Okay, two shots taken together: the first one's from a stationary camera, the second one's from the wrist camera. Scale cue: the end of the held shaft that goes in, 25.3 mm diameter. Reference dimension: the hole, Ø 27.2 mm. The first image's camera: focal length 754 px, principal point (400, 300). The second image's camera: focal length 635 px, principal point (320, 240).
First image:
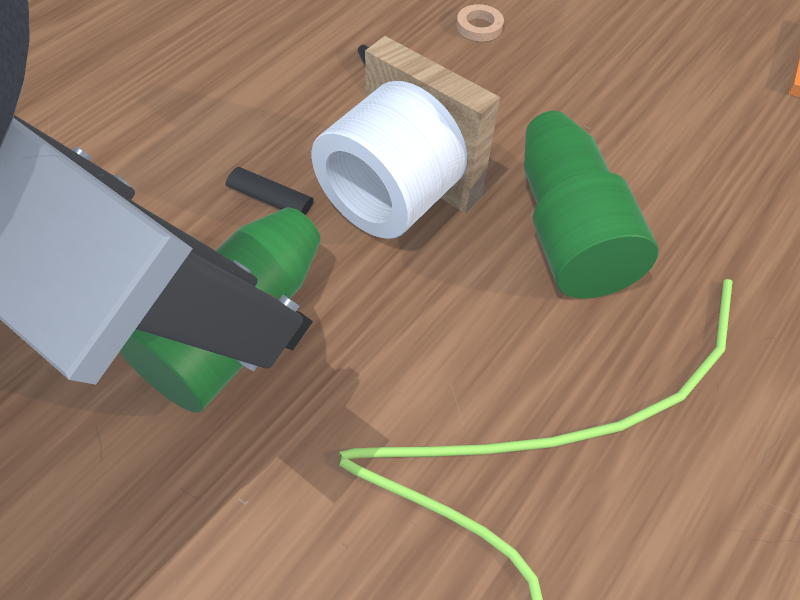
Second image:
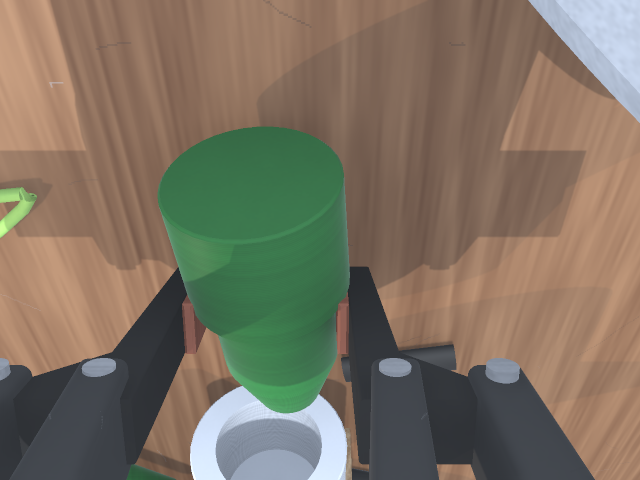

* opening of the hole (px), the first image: (358, 188)
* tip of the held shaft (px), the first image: (300, 227)
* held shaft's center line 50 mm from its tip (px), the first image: (188, 340)
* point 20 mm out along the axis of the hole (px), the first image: (315, 226)
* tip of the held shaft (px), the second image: (288, 385)
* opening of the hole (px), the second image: (268, 445)
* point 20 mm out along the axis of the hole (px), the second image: (264, 402)
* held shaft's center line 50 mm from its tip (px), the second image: (260, 231)
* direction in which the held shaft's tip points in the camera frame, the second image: [0.07, 0.72, 0.69]
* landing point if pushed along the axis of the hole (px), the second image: (291, 430)
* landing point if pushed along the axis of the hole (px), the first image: (345, 188)

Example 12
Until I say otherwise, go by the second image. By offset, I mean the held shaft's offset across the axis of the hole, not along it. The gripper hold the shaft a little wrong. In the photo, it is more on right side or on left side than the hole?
Right side

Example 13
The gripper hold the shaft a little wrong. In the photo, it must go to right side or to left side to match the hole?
Left side

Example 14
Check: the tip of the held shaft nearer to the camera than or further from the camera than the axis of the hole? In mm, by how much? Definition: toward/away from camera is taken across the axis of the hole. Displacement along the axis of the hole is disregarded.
further, 3 mm

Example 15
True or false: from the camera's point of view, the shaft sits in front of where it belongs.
False

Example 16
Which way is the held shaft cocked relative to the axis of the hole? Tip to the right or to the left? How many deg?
right, 4°

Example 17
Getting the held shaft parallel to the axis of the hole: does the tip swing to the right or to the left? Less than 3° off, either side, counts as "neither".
left

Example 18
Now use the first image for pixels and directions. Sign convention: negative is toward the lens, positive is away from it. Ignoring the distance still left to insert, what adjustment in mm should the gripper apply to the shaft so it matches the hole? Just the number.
-7
